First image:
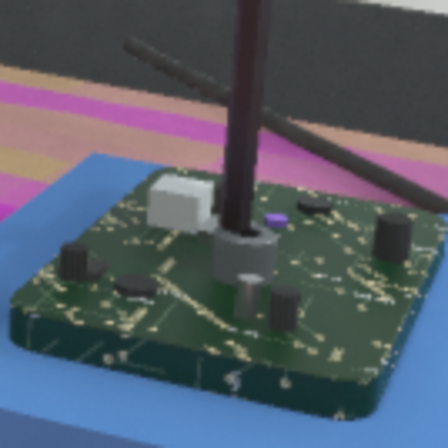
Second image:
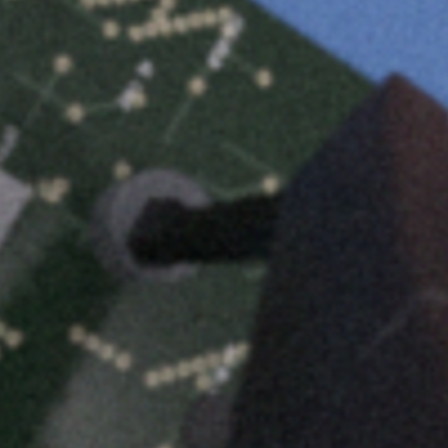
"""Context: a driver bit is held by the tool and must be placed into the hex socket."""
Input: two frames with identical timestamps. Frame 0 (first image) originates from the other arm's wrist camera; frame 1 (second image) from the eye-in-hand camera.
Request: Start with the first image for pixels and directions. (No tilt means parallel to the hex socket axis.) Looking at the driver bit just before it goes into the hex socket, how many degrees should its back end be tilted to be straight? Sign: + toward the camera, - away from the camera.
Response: -2.9°
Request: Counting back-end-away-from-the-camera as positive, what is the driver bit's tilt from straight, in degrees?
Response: -2.9 degrees
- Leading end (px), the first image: [233, 227]
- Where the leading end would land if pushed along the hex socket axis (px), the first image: [233, 228]
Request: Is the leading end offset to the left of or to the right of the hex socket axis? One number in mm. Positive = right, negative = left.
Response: -2.2
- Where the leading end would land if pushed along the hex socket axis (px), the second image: [149, 242]
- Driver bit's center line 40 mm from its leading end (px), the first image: [253, 15]
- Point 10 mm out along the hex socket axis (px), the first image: [251, 179]
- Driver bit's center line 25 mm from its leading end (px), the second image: [253, 229]
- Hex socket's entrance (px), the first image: [245, 232]
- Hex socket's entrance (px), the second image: [165, 225]
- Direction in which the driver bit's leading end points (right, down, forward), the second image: [-0.41, 0.26, 0.88]
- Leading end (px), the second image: [150, 241]
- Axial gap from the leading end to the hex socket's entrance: 0.3 mm
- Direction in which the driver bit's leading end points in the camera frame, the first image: [-0.05, 0.97, 0.24]
